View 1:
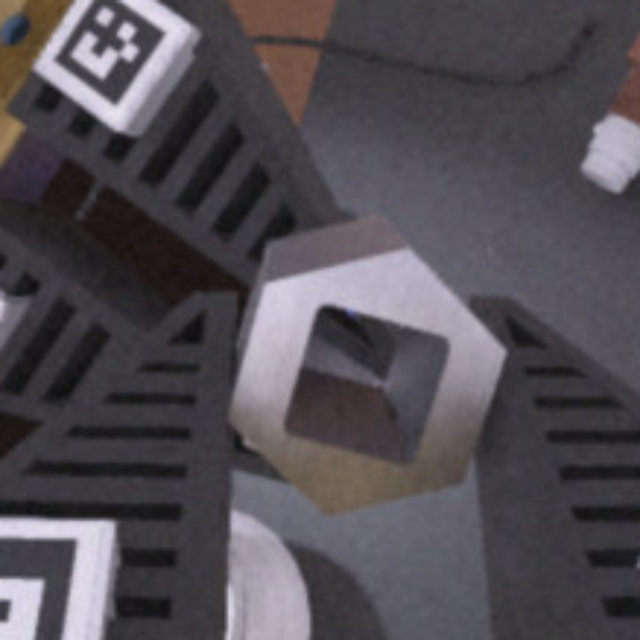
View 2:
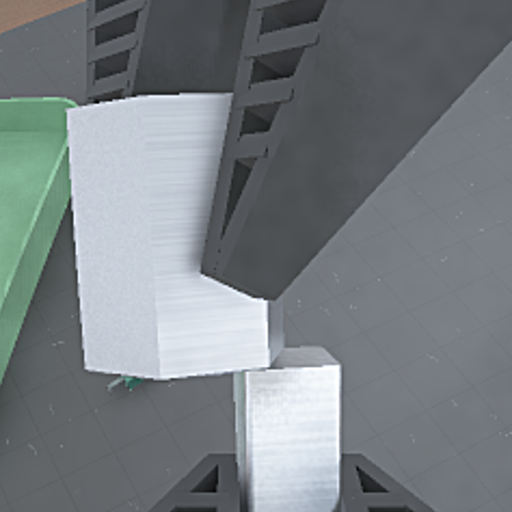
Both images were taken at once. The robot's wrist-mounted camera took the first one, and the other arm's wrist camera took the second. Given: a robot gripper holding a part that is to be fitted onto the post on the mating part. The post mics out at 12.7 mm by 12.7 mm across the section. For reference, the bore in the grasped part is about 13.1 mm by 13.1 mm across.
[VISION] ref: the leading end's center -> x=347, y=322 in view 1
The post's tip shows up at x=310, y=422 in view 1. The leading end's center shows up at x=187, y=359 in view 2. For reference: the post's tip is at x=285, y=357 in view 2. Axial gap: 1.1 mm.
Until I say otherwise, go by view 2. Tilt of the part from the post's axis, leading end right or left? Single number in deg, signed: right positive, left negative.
1
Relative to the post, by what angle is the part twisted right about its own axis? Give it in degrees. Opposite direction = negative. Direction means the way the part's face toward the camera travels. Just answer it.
12
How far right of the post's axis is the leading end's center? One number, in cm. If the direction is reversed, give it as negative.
-1.28
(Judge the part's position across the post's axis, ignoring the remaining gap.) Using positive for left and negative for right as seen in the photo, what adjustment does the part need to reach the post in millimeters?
-12.8 mm
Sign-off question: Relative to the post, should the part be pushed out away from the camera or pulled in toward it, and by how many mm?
Out away from the camera, 3.7 mm
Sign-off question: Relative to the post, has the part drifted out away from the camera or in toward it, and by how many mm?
In toward the camera, 3.7 mm
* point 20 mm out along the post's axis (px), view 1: x=310, y=469
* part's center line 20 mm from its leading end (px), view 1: x=358, y=357
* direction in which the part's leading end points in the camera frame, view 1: [0.00, -0.21, 0.98]
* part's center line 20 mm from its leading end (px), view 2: x=178, y=205
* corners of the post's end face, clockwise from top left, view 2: x=232, y=351, x=321, y=346, x=342, y=365, x=244, y=371
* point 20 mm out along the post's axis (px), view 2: x=281, y=208
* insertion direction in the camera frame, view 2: [0.04, 0.94, 0.34]
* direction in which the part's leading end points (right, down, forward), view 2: [0.05, 0.95, 0.32]
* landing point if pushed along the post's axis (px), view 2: x=188, y=367
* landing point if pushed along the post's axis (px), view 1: x=347, y=320
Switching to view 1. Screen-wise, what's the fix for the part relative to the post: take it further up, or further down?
Take it further down on the screen.
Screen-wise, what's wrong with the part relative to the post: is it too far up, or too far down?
It's too far up on the screen.
